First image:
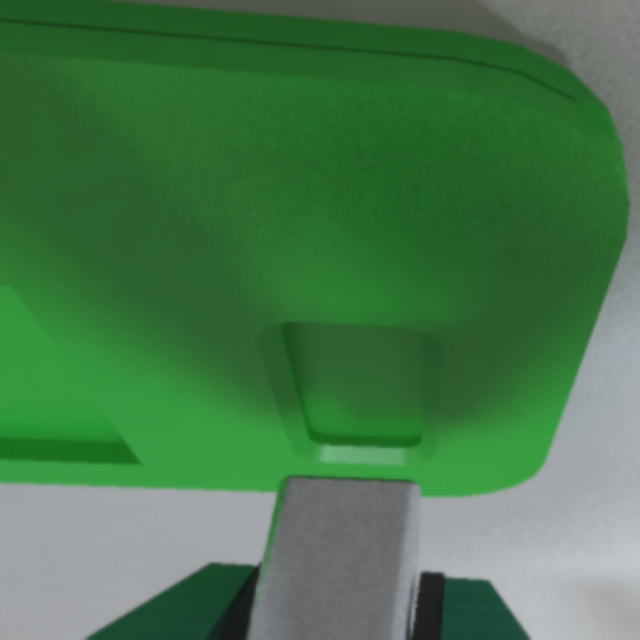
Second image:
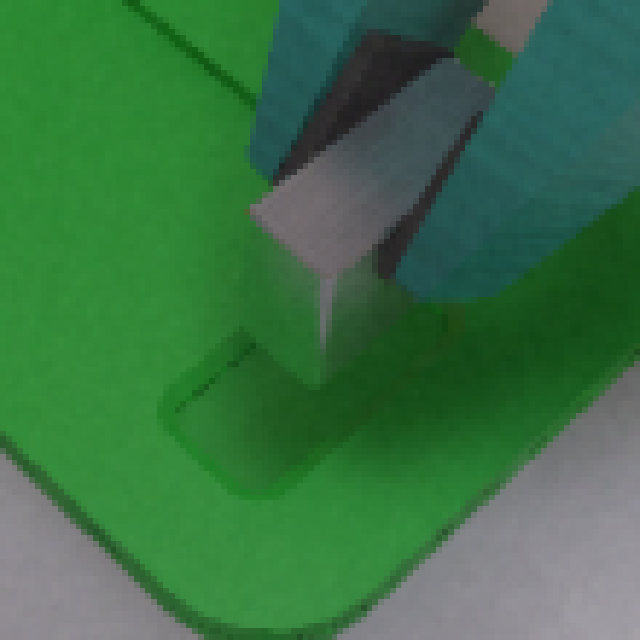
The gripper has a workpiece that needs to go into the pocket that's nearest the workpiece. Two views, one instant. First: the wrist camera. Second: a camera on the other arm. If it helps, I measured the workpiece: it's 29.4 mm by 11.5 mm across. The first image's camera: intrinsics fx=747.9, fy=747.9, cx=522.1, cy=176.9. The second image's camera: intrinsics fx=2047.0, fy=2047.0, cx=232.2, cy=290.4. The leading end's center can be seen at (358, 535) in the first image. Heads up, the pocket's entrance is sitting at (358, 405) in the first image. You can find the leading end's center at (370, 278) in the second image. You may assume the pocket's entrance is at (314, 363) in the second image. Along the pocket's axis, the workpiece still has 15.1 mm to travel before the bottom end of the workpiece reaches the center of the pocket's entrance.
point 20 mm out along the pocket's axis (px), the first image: (328, 604)
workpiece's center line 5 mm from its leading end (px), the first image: (350, 593)
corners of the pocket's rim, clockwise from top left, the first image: (274, 330), (423, 338), (420, 460), (308, 455)
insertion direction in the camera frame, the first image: [0.00, -0.75, 0.66]
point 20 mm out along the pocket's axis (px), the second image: (324, 265)
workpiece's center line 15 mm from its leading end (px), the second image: (385, 194)
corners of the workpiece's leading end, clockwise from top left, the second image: (239, 324), (424, 175), (497, 233), (312, 388)
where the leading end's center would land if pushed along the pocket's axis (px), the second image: (360, 350)
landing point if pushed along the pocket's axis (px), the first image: (378, 387)
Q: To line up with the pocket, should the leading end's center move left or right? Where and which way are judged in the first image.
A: left
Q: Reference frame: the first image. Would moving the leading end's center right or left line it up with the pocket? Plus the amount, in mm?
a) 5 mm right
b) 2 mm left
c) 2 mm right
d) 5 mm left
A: b
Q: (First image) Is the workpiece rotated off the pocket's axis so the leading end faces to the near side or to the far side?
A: far side
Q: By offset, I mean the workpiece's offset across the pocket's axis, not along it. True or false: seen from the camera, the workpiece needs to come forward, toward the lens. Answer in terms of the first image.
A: False
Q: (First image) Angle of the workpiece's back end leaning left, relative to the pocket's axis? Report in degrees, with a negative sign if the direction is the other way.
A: 0
